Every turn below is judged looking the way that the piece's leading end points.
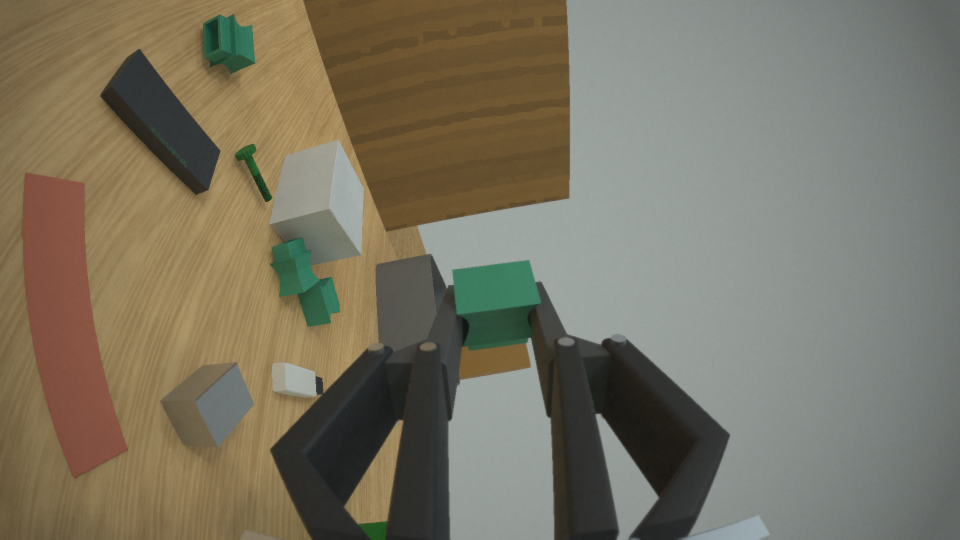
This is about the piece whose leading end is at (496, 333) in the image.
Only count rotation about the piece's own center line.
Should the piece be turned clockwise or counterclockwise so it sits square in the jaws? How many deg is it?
7° clockwise
